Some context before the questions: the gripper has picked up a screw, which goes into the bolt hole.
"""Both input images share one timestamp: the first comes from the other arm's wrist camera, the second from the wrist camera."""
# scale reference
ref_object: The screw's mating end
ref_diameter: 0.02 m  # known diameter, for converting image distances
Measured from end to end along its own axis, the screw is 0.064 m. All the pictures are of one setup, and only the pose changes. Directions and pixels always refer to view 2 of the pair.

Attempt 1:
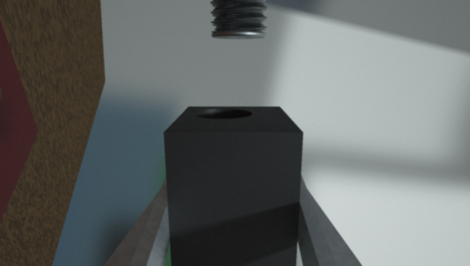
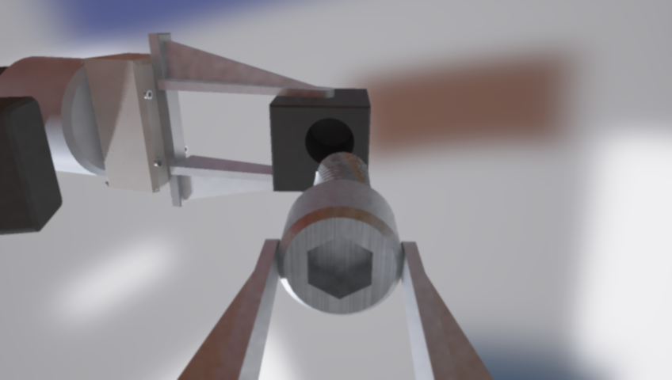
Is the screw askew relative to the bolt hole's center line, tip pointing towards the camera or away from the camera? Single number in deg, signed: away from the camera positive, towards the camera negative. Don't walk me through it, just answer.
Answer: 0
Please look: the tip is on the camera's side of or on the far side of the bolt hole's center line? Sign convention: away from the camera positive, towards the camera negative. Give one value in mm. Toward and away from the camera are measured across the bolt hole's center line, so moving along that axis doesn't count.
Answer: 5.3
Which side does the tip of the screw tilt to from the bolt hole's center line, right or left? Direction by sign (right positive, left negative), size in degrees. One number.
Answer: 0
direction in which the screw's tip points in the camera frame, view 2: [0.02, -0.38, 0.92]

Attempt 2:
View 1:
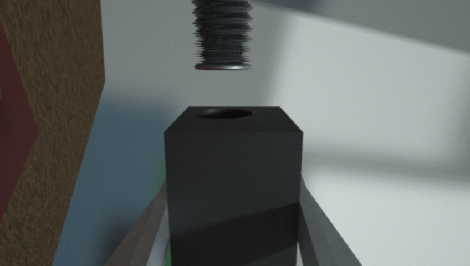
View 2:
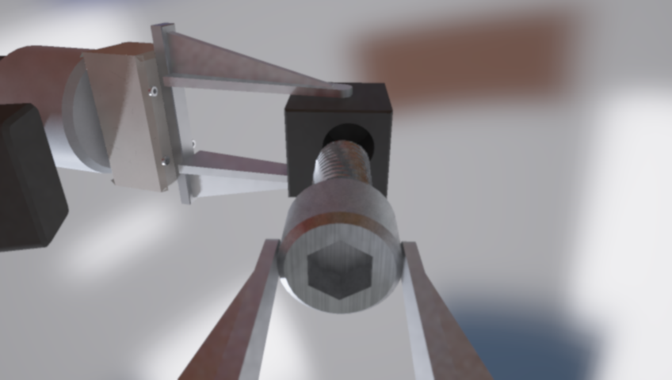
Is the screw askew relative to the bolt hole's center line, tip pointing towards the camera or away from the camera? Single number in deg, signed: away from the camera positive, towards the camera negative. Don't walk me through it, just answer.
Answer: 0
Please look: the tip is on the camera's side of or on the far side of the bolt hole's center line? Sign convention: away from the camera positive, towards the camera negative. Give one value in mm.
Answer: 0.3
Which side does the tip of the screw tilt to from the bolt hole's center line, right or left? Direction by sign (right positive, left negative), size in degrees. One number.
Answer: 0
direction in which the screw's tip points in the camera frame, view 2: [0.02, -0.46, 0.89]

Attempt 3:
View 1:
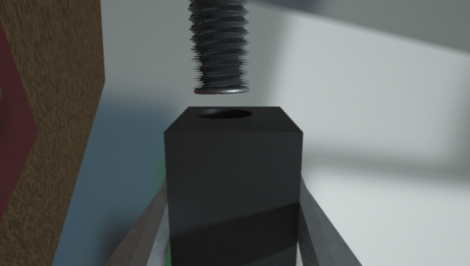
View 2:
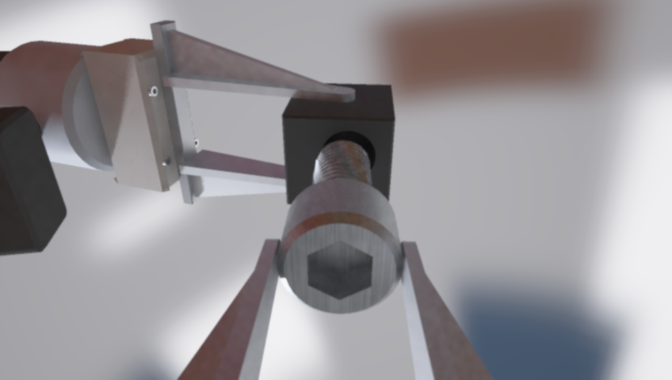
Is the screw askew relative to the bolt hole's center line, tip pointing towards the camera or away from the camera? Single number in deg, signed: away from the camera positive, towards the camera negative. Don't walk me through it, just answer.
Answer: 2
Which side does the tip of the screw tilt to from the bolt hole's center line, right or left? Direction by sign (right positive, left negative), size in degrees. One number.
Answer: -3
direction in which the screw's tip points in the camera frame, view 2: [0.02, -0.46, 0.89]
